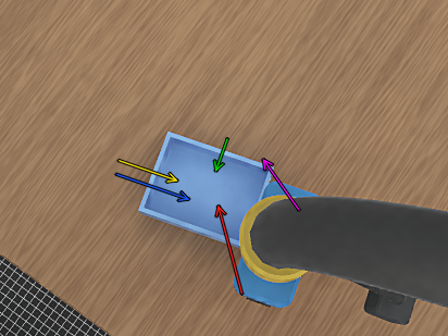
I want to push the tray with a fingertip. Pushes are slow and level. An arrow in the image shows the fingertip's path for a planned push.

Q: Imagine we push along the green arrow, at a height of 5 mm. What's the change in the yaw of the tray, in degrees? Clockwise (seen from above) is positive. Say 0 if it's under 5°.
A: 0
